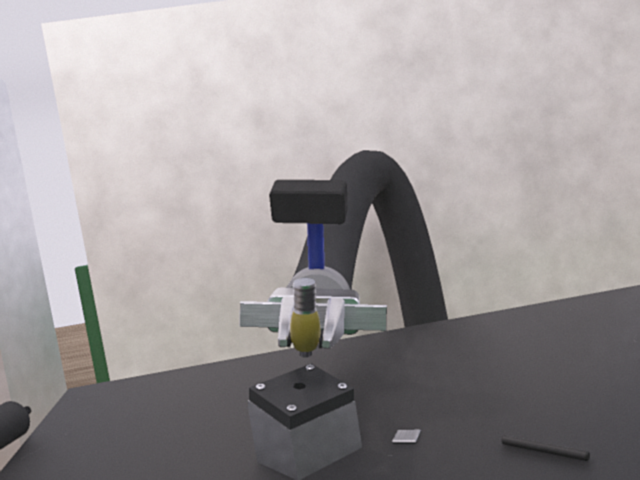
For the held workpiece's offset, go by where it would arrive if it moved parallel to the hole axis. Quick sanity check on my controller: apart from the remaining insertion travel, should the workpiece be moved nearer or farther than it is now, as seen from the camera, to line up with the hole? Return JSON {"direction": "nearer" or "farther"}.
{"direction": "farther"}
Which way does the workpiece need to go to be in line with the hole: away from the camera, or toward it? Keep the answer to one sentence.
It needs to go away from the camera.
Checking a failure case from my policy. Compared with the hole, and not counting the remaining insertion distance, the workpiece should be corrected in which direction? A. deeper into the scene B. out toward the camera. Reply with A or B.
A
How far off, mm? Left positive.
-4.1 mm
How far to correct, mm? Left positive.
4.1 mm
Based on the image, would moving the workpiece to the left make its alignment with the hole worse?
No
